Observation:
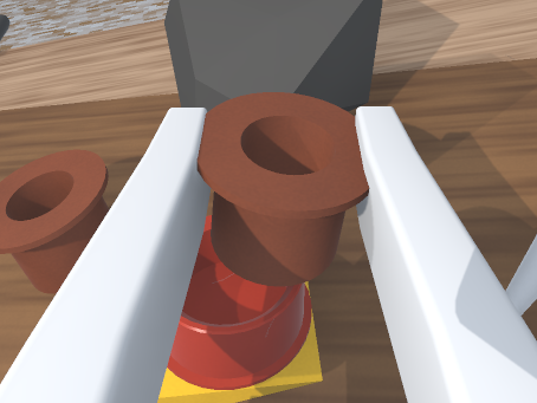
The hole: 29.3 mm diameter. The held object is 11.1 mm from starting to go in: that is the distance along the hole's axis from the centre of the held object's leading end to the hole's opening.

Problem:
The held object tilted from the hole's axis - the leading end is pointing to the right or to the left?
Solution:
left

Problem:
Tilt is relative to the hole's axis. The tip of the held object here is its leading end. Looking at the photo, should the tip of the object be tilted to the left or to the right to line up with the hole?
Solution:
To the right.

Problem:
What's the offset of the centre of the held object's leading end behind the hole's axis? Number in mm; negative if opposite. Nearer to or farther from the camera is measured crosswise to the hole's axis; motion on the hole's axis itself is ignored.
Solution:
-1.8

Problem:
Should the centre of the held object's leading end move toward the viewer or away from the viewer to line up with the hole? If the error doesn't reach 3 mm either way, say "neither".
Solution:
neither
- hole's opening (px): x=229, y=265
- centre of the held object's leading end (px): x=274, y=234
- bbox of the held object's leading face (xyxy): [211, 190, 337, 286]
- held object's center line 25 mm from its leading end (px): x=288, y=147
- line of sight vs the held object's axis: 44.6 degrees
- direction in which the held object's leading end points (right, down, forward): [-0.13, 0.87, 0.47]
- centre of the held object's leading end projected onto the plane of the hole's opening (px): x=275, y=267
